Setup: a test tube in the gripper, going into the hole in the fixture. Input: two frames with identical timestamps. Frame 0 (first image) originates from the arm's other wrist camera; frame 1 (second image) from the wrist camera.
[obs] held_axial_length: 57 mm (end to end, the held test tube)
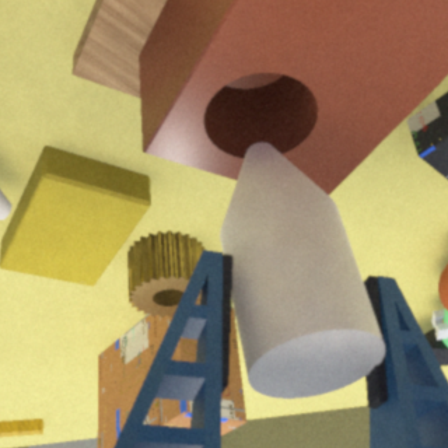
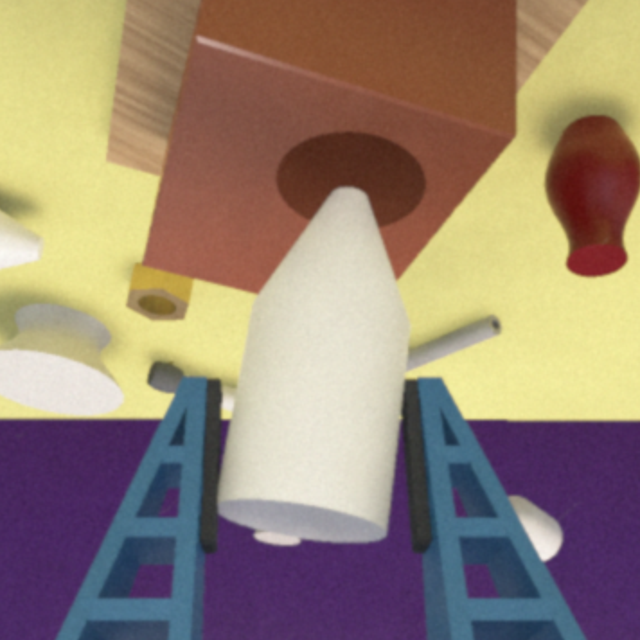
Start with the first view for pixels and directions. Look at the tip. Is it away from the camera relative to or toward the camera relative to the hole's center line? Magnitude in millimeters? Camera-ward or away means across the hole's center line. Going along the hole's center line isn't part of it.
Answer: 4.0 mm away
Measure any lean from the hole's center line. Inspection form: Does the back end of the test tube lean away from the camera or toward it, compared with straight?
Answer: The back end leans 3° toward the camera.
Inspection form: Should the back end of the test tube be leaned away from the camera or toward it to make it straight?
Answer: The back end should be leaned 3° away from the camera.
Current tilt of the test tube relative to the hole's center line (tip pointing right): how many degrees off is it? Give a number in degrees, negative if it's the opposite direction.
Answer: -4
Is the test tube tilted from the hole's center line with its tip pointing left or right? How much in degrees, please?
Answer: 4 degrees left
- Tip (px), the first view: (260, 153)
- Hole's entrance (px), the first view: (261, 119)
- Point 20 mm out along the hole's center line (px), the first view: (272, 185)
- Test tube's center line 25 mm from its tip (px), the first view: (281, 235)
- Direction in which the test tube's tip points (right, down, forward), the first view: [-0.19, -0.82, 0.54]
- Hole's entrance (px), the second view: (350, 185)
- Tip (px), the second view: (349, 198)
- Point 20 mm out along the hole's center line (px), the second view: (340, 280)
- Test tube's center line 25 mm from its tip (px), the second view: (329, 330)
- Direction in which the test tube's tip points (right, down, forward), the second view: [0.16, -0.94, 0.31]
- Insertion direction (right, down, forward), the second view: [0.11, -0.91, 0.39]
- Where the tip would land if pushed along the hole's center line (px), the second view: (352, 168)
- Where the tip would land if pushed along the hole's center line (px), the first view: (256, 132)
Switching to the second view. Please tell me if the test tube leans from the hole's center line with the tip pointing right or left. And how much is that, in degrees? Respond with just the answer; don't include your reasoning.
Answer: 3 degrees right
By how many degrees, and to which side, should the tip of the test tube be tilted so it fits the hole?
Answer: 3° to the left
